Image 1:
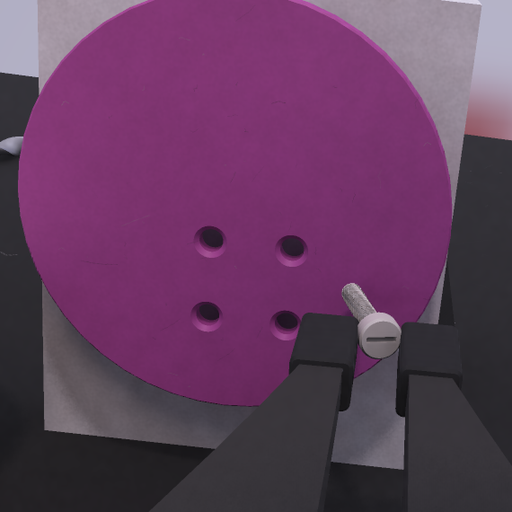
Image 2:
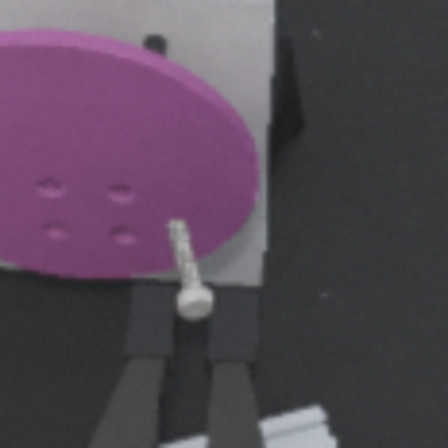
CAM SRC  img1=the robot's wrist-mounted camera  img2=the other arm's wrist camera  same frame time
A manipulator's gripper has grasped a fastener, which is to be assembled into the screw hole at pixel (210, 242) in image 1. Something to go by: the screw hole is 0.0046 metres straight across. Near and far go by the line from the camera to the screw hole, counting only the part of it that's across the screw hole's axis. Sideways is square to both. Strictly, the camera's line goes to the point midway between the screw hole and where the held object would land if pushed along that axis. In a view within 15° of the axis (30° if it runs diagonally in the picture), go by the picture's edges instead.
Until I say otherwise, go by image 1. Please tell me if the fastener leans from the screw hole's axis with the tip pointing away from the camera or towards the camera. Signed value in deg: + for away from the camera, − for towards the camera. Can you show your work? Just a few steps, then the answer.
Tip at [351, 292]
20 mm back along its center line: [376, 332]
If it were straight, that would be at [343, 335]
The difference has a component of 12.3 px towards the camera
At about 5.36 px/mm, that's 12.3 / 5.36 = 2.3 mm
Its rear end leans asin(2.3 / 20) = 7° that way, so its tip points away from the camera
Answer: +7

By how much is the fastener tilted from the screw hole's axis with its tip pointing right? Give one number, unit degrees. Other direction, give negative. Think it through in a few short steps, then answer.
Tip at [351, 292]
20 mm back along its center line: [376, 332]
If it were straight, that would be at [343, 335]
The difference has a component of 30.3 px right
At about 5.78 px/mm, that's 30.3 / 5.78 = 5.2 mm
Its rear end leans asin(5.2 / 20) = 15° that way, so its tip points left
Answer: -15

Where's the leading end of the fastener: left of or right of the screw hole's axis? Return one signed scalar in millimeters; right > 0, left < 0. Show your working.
Tip at [351, 292], screw hole at [210, 242]
Gap along the axis ≈ 3.3 mm
Pushed straight in, it lands at [352, 286]
Its miss has a component of 148.2 px right
Scale that way ≈ 5.18 px/mm
Offset = 148.2 / 5.18 = 28.6 mm
Answer: +28.6
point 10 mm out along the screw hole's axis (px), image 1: [198, 259]
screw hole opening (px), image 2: [50, 188]
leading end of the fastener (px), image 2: [176, 224]
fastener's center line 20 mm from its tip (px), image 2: [194, 297]
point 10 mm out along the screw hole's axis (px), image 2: [43, 225]
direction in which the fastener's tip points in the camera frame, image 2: [-0.19, -0.72, 0.67]
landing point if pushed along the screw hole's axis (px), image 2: [177, 213]

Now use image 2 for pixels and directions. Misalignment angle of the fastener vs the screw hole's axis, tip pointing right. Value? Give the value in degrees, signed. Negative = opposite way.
-16

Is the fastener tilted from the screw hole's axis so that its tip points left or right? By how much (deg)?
left, 16°
